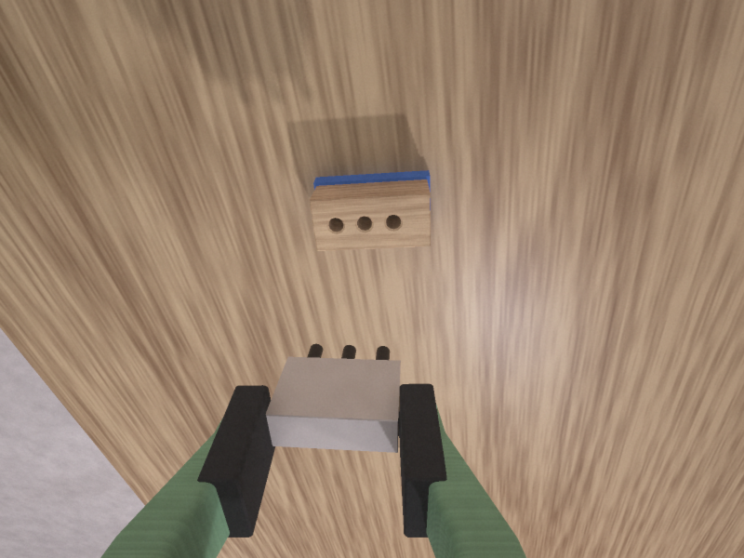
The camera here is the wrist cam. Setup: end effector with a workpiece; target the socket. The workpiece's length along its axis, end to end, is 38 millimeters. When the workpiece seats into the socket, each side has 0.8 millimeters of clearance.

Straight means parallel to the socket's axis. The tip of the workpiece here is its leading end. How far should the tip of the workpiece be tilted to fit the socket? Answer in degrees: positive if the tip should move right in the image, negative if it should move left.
-2°

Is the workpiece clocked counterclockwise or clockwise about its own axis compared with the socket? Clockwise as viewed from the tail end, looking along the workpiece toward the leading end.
Clockwise

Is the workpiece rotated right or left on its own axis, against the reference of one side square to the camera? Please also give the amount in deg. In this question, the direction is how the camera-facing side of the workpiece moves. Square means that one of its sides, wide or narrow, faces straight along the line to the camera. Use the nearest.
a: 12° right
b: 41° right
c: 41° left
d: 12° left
d

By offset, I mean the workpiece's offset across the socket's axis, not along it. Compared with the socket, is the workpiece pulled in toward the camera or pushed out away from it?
Pushed out

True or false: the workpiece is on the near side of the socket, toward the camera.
False

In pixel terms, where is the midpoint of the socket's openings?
(364, 224)

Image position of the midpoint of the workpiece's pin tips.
(349, 350)

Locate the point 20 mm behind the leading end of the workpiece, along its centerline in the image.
(341, 389)

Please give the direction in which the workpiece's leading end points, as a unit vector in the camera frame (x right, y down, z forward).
[0.09, -0.49, 0.87]

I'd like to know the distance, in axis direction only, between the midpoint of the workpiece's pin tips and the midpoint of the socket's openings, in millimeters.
45 mm

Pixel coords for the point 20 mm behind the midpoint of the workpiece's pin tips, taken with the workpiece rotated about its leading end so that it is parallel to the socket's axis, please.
(343, 389)

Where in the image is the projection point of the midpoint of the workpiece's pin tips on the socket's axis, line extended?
(355, 276)

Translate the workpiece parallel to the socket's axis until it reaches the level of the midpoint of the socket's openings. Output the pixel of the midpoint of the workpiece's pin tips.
(359, 286)
